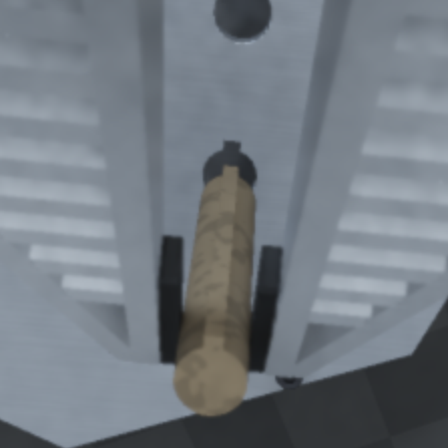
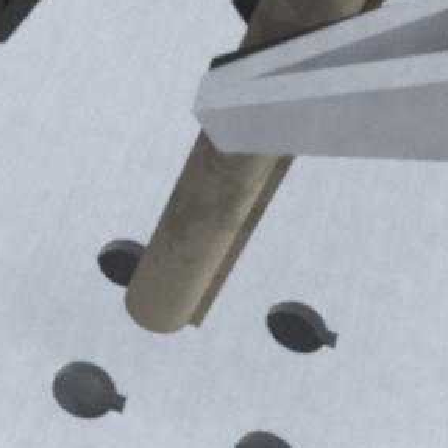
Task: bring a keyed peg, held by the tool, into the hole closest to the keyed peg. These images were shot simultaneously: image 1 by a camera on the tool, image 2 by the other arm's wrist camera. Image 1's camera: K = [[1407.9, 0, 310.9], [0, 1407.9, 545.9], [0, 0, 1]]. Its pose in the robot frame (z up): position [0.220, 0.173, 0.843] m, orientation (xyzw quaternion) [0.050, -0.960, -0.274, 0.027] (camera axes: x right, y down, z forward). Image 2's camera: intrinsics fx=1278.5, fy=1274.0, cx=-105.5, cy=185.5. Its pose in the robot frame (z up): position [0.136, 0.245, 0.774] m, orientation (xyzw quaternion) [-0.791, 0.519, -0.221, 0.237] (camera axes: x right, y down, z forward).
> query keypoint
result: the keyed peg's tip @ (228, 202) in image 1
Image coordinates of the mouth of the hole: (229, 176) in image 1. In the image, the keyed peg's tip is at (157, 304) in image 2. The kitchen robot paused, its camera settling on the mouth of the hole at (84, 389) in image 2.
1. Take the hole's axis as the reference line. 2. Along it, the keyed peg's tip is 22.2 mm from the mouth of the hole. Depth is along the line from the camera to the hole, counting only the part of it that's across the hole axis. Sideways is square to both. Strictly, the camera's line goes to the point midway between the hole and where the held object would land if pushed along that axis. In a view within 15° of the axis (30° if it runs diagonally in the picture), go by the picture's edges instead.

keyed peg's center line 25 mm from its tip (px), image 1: (221, 270)
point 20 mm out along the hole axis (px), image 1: (226, 221)
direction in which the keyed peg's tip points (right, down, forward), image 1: [-0.02, -0.53, 0.85]
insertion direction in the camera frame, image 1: [-0.02, -0.53, 0.85]
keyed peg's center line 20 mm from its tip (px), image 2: (213, 195)
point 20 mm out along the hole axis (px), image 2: (124, 303)
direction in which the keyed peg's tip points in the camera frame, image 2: [-0.11, 0.61, 0.79]
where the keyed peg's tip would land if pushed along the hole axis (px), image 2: (109, 399)
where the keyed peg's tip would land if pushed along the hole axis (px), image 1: (232, 154)
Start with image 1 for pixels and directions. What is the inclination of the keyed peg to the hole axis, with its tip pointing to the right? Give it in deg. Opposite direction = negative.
0
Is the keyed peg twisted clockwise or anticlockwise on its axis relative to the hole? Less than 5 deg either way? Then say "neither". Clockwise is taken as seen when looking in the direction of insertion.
neither
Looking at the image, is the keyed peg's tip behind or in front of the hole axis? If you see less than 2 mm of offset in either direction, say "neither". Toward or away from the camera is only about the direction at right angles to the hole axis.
in front
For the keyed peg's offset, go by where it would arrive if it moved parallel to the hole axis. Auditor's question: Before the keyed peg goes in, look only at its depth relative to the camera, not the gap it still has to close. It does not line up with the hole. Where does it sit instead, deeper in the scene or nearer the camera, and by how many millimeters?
Nearer the camera, 3.4 mm
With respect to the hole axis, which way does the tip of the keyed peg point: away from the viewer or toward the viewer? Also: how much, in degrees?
0 deg
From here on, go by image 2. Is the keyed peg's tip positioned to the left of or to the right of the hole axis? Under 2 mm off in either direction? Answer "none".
right
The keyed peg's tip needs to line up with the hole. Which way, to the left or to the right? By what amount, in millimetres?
3.3 mm left
